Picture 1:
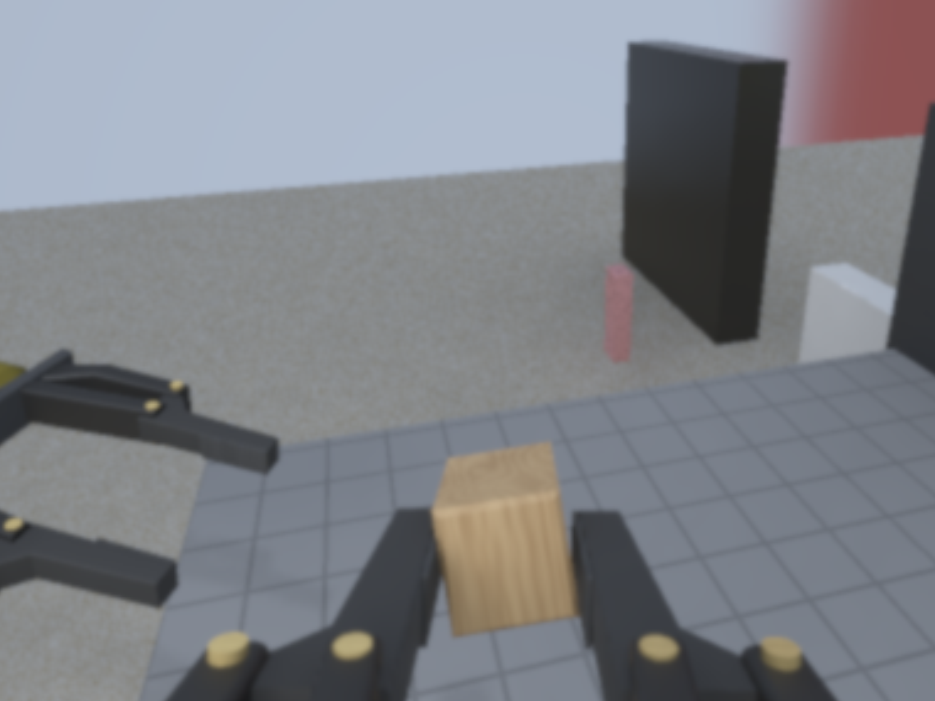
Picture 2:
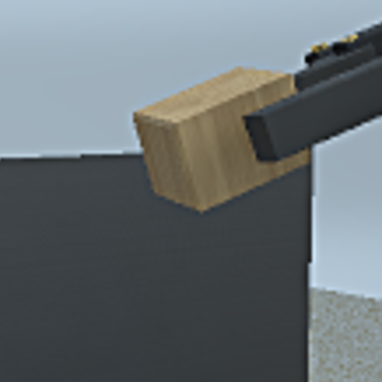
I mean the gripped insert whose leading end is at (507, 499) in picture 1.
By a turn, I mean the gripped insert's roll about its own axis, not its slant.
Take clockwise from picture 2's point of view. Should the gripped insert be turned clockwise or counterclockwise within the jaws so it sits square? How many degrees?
Counterclockwise, 10.1°
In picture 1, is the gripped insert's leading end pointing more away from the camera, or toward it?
Away
